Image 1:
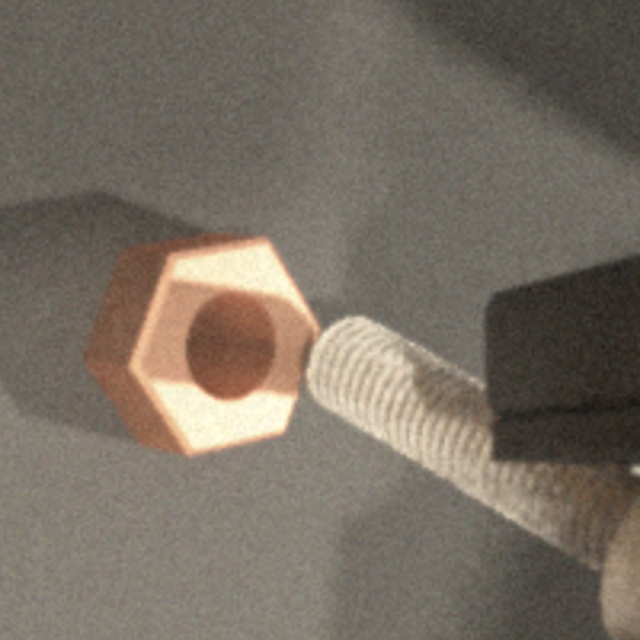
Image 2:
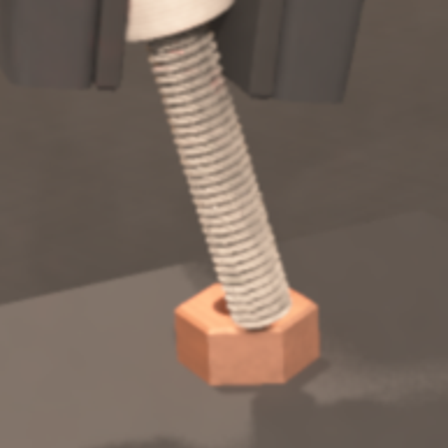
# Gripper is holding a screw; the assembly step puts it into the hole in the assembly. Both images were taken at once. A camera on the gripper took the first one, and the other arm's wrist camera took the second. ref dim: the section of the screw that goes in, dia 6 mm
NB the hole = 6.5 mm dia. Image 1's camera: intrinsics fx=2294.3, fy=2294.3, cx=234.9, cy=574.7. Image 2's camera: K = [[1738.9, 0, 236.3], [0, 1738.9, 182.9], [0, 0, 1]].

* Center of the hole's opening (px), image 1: (231,346)
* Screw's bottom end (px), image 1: (345,362)
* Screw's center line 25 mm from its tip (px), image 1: (624,521)
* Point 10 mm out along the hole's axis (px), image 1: (335,362)
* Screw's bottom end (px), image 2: (262,312)
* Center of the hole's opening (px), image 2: (246,304)
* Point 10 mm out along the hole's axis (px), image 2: (241,206)
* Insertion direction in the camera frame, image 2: [0.04, 0.95, 0.31]
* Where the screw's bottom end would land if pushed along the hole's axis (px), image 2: (263,332)
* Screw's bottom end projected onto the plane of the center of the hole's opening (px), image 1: (325,359)
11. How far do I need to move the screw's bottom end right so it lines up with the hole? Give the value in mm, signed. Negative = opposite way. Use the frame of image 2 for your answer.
-1.6
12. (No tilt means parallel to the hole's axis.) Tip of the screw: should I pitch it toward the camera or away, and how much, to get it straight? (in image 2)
Toward, 4.5°
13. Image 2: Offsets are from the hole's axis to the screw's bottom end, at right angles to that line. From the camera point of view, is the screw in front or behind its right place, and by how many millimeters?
In front, 6.9 mm
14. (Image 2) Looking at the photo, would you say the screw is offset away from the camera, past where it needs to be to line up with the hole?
No
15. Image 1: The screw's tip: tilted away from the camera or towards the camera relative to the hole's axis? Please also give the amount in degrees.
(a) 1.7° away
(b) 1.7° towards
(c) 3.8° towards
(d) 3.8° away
b
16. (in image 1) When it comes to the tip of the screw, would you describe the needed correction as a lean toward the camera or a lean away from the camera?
Away
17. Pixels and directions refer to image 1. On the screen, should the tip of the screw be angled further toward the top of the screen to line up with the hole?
No
